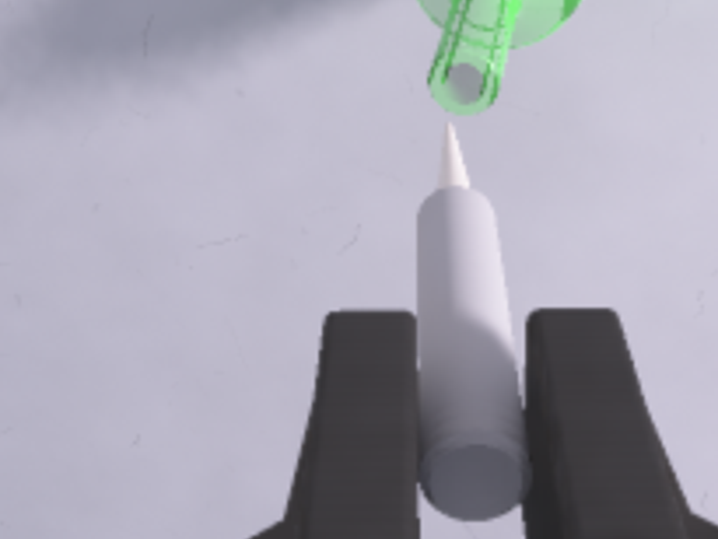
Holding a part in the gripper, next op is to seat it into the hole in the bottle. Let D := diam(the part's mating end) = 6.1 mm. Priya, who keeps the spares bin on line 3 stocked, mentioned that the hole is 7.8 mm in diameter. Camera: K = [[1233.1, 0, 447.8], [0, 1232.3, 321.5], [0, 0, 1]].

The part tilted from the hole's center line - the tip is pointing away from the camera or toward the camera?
Away
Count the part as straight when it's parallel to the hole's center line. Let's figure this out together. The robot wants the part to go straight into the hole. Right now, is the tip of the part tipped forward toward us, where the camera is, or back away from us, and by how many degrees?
Back away from us, 10 degrees.
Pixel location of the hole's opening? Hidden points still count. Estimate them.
(463, 84)
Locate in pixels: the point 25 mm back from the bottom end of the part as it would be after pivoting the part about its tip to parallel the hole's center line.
(426, 205)
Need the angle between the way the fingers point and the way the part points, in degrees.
0
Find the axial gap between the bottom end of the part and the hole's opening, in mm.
16.6
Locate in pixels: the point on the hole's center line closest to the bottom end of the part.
(450, 128)
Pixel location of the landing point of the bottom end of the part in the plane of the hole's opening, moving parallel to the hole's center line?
(460, 82)
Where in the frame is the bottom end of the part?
(448, 126)
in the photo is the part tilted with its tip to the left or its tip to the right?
left
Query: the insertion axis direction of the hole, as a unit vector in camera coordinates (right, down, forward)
[0.13, -0.59, 0.80]
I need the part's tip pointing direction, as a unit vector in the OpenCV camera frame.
[-0.03, -0.48, 0.88]
